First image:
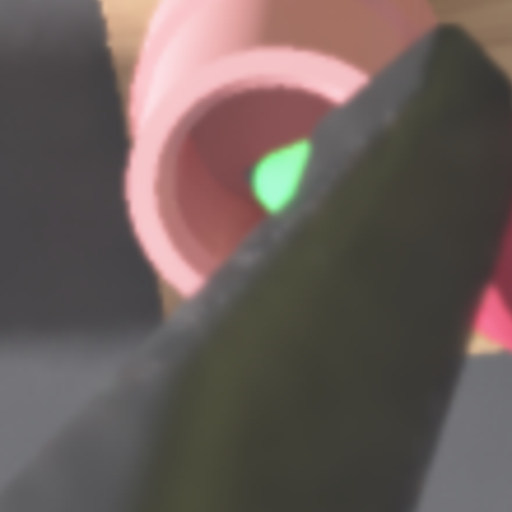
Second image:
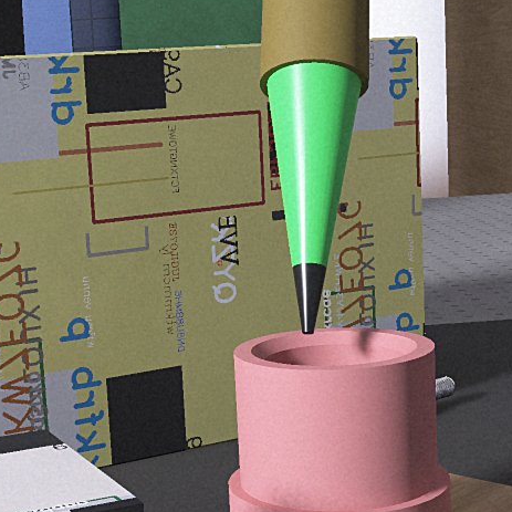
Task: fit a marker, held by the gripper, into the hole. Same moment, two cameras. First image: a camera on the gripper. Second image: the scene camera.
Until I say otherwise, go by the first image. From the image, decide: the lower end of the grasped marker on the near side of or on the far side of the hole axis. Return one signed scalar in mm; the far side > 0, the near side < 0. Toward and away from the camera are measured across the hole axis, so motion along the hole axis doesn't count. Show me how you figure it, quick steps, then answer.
The first image: leading end at (251, 174), hole at (279, 191)
The second image: leading end at (307, 333), hole at (333, 347)
Let g be the gap along the axis, d the offset away from the first image's camera, and s the offset to the right in the first image
s ≈ -3.1 mm
In the first image it looks -1.4 mm out along the axis: 0.39 g + 0.92 d + 0.01 s = -1.4
In the second image it looks 2.4 mm out along the axis: 0.98 g - 0.18 d + 0.12 s = 2.4
Solving: g = 2.4 mm, d = -2.5 mm
Answer: -2.5
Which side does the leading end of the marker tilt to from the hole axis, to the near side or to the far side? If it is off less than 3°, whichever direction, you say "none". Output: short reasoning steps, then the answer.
Leading end at (251, 174)
10 mm back along its center line: (280, 180)
If it were straight, that would be at (245, 212)
The difference has a component of 32.3 px to the near side
At about 9.03 px/mm, that's 32.3 / 9.03 = 3.6 mm
Its back end leans asin(3.6 / 10) = 21° that way, so its leading end points to the far side
Answer: Far side
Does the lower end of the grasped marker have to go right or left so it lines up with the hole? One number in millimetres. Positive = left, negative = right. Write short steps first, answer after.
Leading end at (251, 174), hole at (279, 191)
Gap along the axis ≈ 2.4 mm
Pushed straight in, it lands at (253, 165)
Its miss has a component of 29.5 px left
Scale that way ≈ 9.41 px/mm
Offset = 29.5 / 9.41 = 3.1 mm
Answer: -3.1
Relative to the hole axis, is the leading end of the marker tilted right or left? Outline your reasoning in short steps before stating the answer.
Leading end at (251, 174)
10 mm back along its center line: (280, 180)
If it were straight, that would be at (245, 212)
The difference has a component of 29.5 px right
At about 9.85 px/mm, that's 29.5 / 9.85 = 3.0 mm
Its back end leans asin(3.0 / 10) = 17° that way, so its leading end points left
Answer: Left
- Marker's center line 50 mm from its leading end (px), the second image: (314, 56)
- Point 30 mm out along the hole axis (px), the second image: (326, 161)
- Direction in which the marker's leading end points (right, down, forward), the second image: [-0.06, 0.96, -0.29]
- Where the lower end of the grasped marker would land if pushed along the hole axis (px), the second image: (308, 347)
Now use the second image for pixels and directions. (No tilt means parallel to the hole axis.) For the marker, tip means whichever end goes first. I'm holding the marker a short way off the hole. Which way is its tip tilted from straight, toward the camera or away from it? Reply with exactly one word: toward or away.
toward
